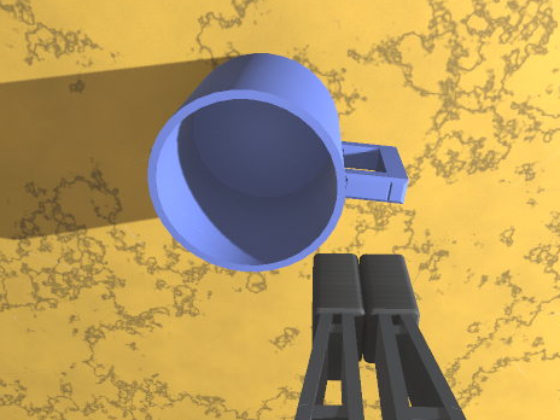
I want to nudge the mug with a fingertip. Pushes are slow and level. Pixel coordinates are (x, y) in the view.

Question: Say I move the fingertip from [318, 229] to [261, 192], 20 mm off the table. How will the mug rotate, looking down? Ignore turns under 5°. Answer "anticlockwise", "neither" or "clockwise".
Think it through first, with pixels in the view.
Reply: In the view, it goes mostly left.
The center of mass is at [269, 152]. Projected to the push's height, it's at [271, 145].
The push's line passes below the center of mass.
Pushing left, below the center of mass, turns it clockwise.
Answer: clockwise
